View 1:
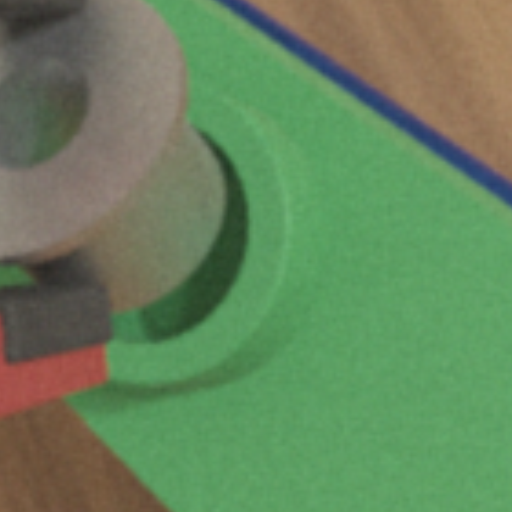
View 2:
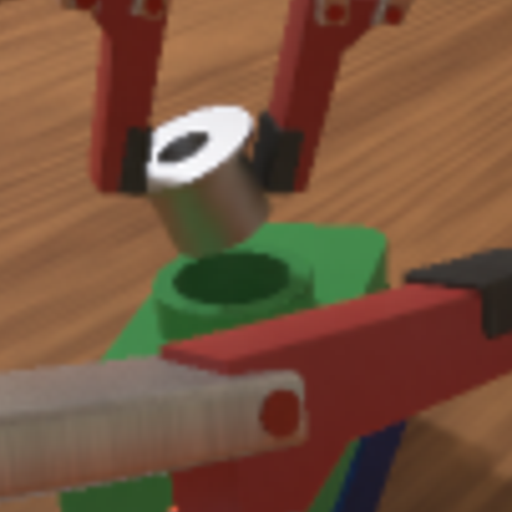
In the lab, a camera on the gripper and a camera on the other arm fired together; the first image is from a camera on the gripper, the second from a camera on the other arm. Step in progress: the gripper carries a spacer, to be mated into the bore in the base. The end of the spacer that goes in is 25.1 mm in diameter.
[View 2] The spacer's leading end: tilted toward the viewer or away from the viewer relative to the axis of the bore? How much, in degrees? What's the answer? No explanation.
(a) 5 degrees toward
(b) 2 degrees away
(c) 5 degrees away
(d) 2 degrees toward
c
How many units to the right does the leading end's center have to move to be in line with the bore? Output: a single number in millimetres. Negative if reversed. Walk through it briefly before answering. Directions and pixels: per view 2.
Leading end at [223, 224], bore at [232, 277]
Gap along the axis ≈ 12.2 mm
Pushed straight in, it lands at [227, 270]
Its miss has a component of 4.7 px to the left
Scale that way ≈ 4.22 px/mm
Offset = 4.7 / 4.22 = 1.1 mm
Answer: 1.1
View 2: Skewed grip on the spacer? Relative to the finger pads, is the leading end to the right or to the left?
right
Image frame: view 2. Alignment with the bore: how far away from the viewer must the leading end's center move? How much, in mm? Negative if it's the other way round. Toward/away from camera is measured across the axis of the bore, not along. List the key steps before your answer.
View 2: leading end at [223, 224], bore at [232, 277]
View 1: leading end at [121, 214], bore at [142, 228]
Let g be the gap along the axis, d the offset away from view 2's camera, and s the offset to the right in view 2
s ≈ -1.1 mm
In view 2 it looks 12.7 mm out along the axis: 0.9 g + 0.44 d = 12.7
In view 1 it looks 2.7 mm out along the axis: 0.5 g - 0.86 d + 0.06 s = 2.7
Solving: g = 12.2 mm, d = 3.9 mm
Answer: -3.9
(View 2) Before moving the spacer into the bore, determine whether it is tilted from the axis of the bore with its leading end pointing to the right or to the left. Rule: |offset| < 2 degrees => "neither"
right
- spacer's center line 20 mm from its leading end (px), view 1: [40, 124]
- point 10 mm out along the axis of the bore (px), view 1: [100, 216]
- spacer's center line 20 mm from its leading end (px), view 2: [187, 155]
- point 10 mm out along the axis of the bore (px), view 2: [229, 239]
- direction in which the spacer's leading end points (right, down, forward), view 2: [0.37, 0.87, 0.32]
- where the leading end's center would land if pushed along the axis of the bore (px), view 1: [171, 229]
